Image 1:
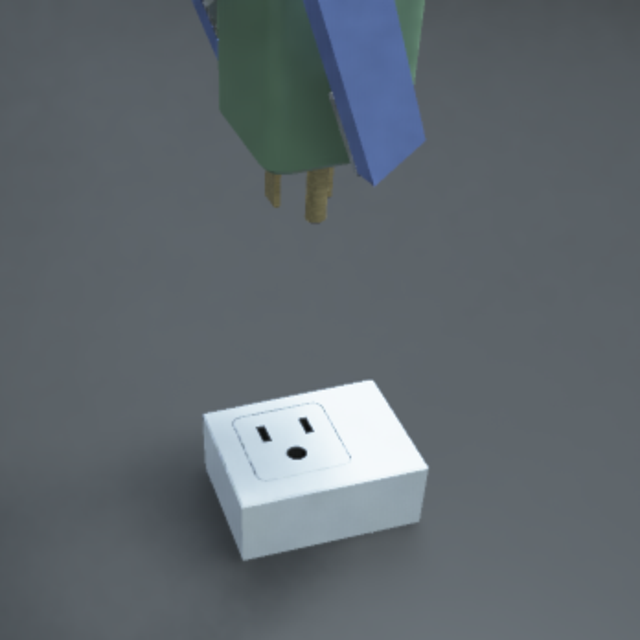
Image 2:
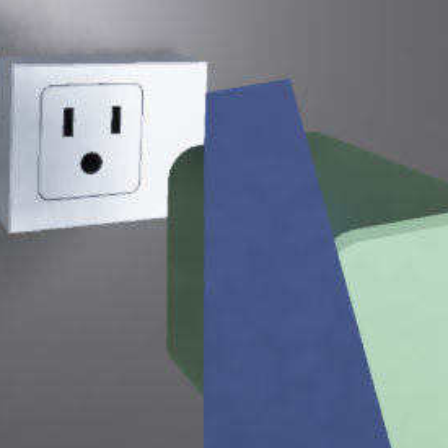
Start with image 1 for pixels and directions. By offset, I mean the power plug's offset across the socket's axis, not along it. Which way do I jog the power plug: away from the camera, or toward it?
toward
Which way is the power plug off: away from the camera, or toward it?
away
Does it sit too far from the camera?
Yes.
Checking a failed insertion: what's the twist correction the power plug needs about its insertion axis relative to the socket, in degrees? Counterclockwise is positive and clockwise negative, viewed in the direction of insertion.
-2°
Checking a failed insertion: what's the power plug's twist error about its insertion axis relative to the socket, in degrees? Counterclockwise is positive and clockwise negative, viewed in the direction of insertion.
2°
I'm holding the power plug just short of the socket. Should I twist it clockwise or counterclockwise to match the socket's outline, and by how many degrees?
Clockwise, 2 degrees.
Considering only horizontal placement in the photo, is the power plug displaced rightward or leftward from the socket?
It's displaced rightward.
